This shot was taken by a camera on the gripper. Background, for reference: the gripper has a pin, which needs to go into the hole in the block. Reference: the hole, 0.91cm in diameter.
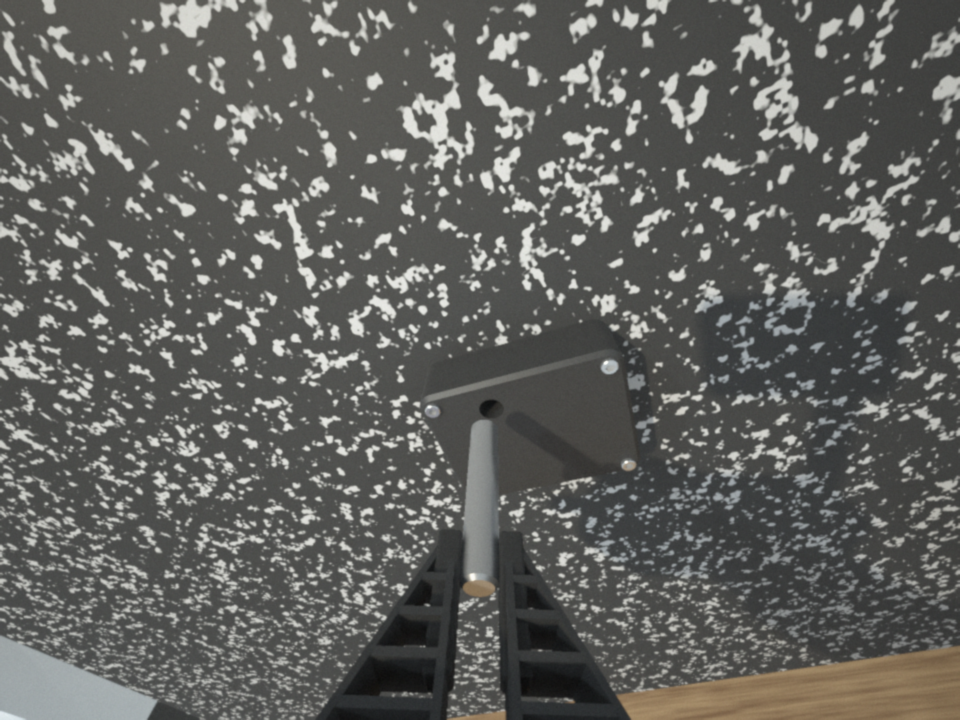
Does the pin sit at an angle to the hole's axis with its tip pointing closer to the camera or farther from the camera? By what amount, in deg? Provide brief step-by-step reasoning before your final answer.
Tip at [484, 428]
50 mm back along its center line: [479, 583]
If it were straight, that would be at [480, 583]
The difference has a component of 0.1 px farther from the camera
At about 2.42 px/mm, that's 0.1 / 2.42 = 0.0 mm
Its tail end leans asin(0.0 / 50) = 0° that way
Final answer: 0 deg
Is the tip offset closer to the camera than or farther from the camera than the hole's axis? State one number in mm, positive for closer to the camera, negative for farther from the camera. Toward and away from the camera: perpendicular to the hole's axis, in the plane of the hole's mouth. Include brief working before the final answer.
Tip at [484, 428], hole at [491, 409]
Gap along the axis ≈ 15.3 mm
Pushed straight in, it lands at [485, 399]
Its miss has a component of 10.0 px closer to the camera
Scale that way ≈ 2.14 px/mm
Offset = 10.0 / 2.14 = 4.7 mm
Final answer: 4.7
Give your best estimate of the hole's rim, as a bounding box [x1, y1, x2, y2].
[479, 399, 503, 418]
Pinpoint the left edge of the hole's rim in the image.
[479, 409]
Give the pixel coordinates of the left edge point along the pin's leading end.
[474, 427]
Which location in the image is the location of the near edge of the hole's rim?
[491, 399]
